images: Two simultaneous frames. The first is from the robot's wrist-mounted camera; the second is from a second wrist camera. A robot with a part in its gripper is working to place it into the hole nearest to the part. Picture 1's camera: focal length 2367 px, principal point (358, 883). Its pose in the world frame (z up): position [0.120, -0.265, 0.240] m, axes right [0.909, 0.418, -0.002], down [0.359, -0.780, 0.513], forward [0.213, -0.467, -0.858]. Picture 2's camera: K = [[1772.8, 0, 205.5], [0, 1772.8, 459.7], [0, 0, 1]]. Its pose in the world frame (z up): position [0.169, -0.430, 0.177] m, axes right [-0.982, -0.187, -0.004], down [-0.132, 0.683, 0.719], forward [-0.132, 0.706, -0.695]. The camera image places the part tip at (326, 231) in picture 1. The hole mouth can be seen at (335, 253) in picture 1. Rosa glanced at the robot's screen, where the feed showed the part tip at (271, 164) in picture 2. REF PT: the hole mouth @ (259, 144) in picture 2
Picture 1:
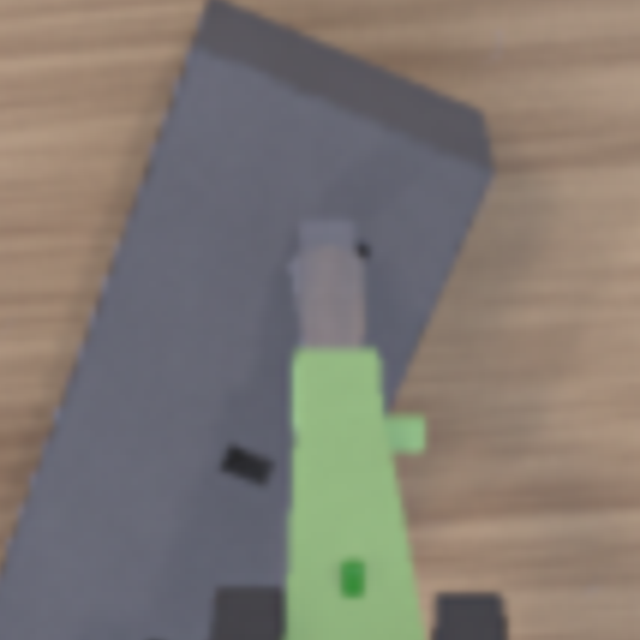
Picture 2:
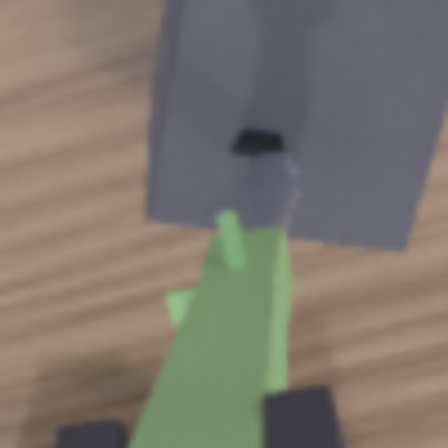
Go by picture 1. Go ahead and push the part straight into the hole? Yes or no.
No. Swing the part's rear end 3° to the left and 15° toward the viewer, pivoting on its leading end. Turn it 21° clockwise, as seen from its rear end. Shift the part 0.9 mm to the right and 2.2 mm away from the viewer. Then guide it straight in.
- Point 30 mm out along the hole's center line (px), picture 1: (331, 358)
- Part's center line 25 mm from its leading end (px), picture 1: (335, 388)
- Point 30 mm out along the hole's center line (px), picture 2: (265, 336)
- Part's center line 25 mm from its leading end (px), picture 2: (251, 266)
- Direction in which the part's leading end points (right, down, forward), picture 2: [0.11, -0.52, 0.85]
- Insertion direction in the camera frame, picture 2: [0.00, -0.72, 0.70]
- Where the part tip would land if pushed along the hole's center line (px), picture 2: (271, 159)
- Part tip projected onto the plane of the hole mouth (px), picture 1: (326, 228)
